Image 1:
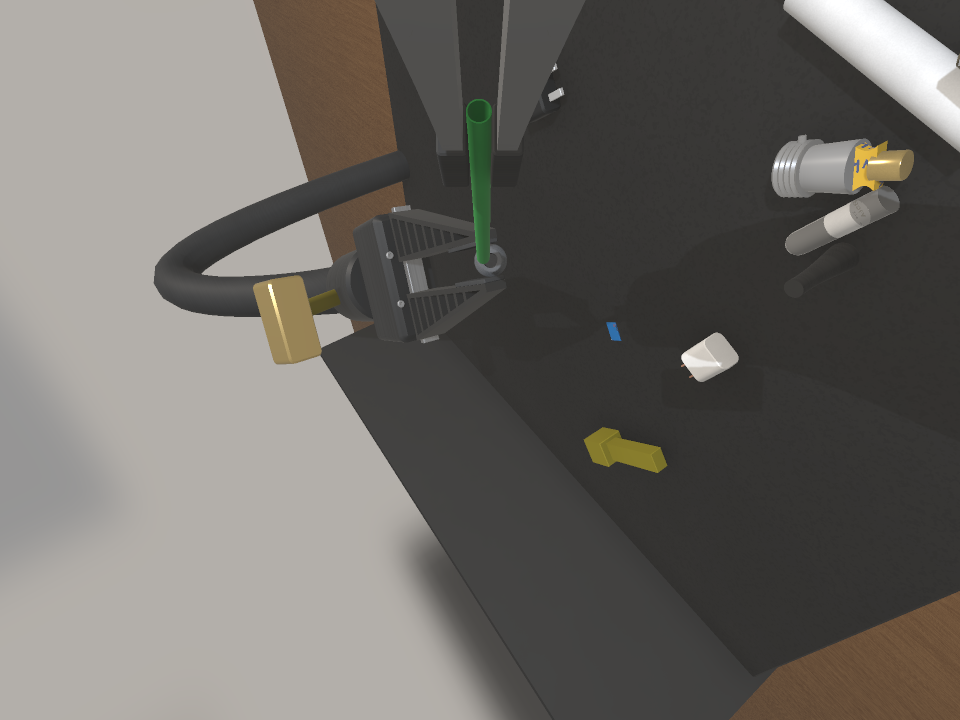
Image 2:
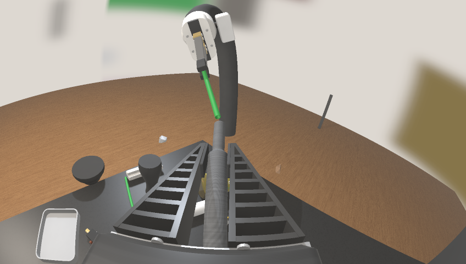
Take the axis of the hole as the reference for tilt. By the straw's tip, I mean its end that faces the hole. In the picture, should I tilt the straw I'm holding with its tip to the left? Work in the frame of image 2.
Yes

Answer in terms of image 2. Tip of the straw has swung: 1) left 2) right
2

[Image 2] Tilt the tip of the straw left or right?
Left

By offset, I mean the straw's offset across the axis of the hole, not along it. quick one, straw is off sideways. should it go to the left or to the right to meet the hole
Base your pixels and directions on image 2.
to the right

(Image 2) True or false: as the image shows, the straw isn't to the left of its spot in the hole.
False

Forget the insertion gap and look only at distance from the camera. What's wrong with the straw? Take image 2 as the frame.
Too close to the camera.

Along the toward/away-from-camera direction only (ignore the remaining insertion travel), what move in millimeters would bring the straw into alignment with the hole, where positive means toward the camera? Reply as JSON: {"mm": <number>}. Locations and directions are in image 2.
{"mm": -3}

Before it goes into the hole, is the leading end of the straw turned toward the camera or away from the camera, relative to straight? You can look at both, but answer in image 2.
toward

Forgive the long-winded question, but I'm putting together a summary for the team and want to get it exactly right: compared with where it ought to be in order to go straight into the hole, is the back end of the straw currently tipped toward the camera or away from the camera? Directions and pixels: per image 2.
Away

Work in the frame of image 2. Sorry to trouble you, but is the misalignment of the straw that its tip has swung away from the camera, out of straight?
No
